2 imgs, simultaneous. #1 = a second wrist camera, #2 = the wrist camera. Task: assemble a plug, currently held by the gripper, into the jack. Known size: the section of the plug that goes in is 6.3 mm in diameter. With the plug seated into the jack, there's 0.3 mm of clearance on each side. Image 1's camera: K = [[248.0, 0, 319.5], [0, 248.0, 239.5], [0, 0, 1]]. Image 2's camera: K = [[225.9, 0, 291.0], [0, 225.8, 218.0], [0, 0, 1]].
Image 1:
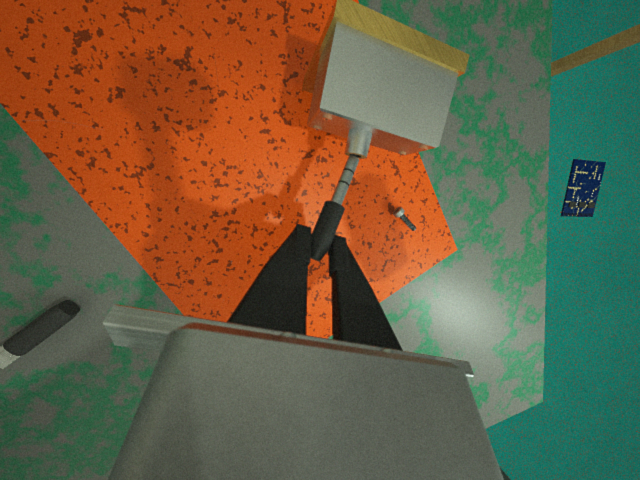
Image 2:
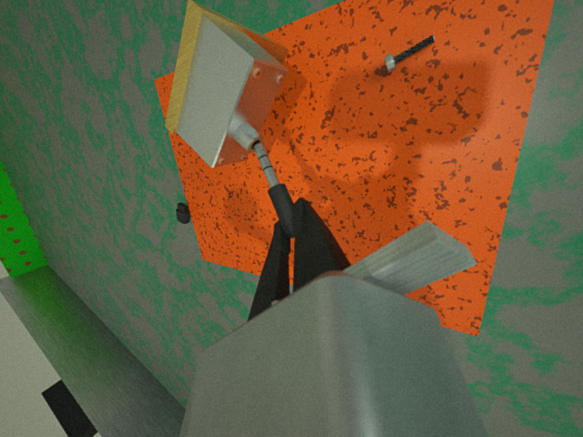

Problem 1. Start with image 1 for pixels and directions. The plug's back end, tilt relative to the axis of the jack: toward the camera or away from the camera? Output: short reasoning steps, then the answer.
If it were straight, the plug would be seen about 79° from end-on
It's seen about 59° from end-on
Its back end leans 79 - 59 = 20° toward the camera, so its tip points away from the camera
Final answer: toward
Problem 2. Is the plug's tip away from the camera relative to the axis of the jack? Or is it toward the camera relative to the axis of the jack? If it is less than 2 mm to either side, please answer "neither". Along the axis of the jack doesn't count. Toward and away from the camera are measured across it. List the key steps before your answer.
Image 1: tip at (354, 157), jack at (355, 155)
Image 2: tip at (257, 145), jack at (255, 144)
Let g be the gap along the axis, d the offset away from image 1's camera, and s the offset to the right in image 1
s ≈ -0.4 mm
In image 1 it looks 1.2 mm out along the axis: 0.98 g + 0.2 d = 1.2
In image 2 it looks -0.6 mm across the axis (down is positive): -0.76 d - 0.66 s = -0.6
Solving: g = 1.0 mm, d = 1.1 mm
Final answer: neither
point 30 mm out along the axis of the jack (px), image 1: (343, 209)
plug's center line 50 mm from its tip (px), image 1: (320, 240)
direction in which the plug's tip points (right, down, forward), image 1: [0.37, -0.91, 0.19]
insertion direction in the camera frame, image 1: [0.21, -0.97, -0.14]
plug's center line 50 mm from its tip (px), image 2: (289, 219)
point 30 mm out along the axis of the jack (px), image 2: (290, 177)
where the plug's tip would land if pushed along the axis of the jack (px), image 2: (256, 144)
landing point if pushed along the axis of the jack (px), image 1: (354, 155)
